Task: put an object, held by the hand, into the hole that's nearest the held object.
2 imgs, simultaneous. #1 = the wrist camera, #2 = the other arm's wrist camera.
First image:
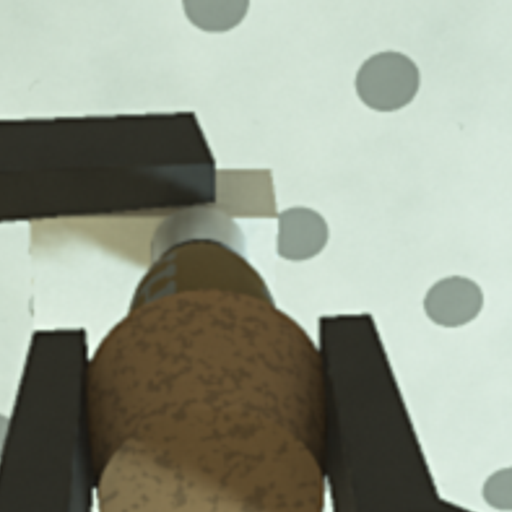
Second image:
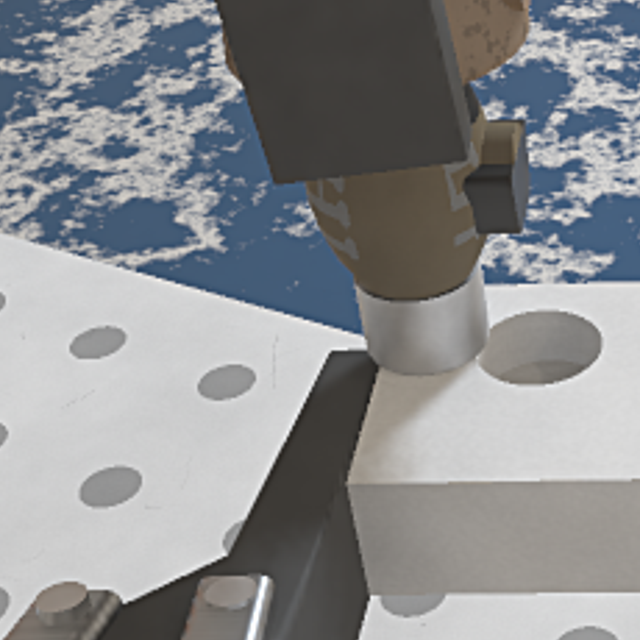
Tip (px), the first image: (198, 247)
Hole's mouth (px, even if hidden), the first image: (188, 321)
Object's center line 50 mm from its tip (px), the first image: (208, 449)
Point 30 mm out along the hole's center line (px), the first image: (192, 437)
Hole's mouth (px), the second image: (539, 346)
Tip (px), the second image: (429, 340)
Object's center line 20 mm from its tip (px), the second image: (404, 191)
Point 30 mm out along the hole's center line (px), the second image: (511, 113)
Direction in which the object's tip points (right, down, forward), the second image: [0.04, 0.81, 0.58]
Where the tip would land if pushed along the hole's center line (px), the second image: (429, 341)
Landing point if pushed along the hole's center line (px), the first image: (198, 247)
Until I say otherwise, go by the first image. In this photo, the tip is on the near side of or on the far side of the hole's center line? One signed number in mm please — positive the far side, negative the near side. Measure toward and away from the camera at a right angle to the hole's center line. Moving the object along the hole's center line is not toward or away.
-13
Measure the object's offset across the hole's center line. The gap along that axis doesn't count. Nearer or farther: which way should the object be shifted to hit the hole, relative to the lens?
Farther
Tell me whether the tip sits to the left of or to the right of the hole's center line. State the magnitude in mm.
Right, 2 mm
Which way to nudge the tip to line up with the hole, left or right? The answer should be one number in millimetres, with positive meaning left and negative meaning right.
2
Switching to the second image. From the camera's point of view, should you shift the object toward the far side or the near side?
The near side
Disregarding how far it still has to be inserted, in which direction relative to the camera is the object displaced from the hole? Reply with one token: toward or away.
away
